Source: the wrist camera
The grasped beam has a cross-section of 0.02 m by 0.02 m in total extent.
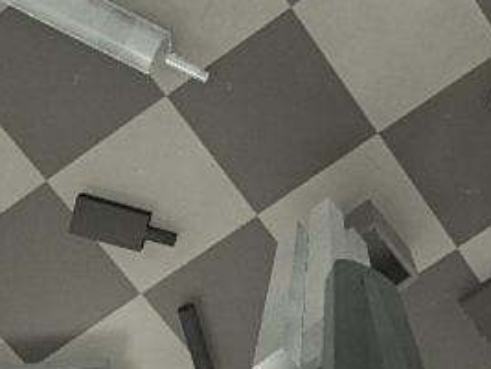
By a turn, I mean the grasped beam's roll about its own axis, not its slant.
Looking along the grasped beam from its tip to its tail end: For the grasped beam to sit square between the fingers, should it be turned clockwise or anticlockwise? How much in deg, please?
27.0 degrees clockwise

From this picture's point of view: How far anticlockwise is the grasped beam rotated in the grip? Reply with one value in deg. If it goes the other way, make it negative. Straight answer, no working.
-27.0

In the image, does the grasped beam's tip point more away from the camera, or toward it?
Away

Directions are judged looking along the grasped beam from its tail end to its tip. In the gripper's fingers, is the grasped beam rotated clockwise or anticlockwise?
Clockwise
